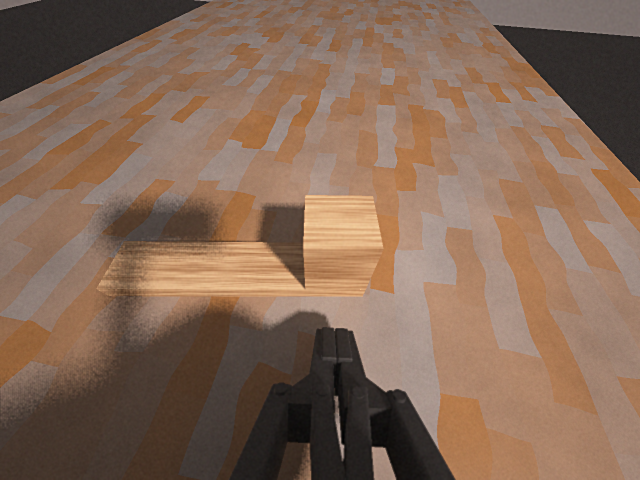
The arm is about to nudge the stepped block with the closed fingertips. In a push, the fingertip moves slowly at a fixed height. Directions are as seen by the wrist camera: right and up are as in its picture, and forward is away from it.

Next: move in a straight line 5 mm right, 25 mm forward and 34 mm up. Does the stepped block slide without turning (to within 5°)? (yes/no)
no

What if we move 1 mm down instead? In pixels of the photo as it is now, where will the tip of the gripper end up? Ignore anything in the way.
[333, 345]

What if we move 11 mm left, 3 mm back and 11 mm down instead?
[312, 366]

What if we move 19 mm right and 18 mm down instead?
[368, 377]
